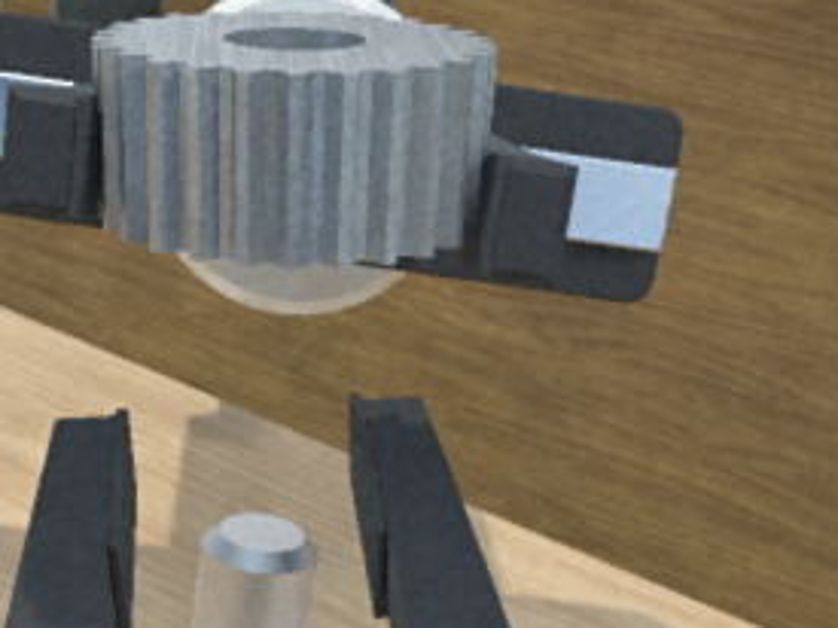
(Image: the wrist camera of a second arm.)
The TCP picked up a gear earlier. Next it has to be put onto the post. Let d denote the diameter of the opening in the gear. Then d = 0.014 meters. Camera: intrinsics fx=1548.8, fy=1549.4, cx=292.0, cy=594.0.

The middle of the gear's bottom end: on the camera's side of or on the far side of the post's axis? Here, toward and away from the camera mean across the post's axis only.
Camera's side
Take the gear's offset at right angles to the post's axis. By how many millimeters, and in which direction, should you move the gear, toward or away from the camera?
5.0 mm away from the camera
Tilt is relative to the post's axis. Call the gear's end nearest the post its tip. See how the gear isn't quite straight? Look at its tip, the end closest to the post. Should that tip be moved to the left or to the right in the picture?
Left
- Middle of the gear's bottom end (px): [290, 214]
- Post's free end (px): [262, 532]
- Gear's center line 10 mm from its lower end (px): [293, 114]
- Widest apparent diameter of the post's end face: 85 px
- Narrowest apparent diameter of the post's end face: 36 px
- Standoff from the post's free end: 38.3 mm
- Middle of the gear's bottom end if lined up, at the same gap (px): [307, 205]
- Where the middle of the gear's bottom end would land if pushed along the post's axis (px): [246, 548]
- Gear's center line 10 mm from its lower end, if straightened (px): [304, 114]
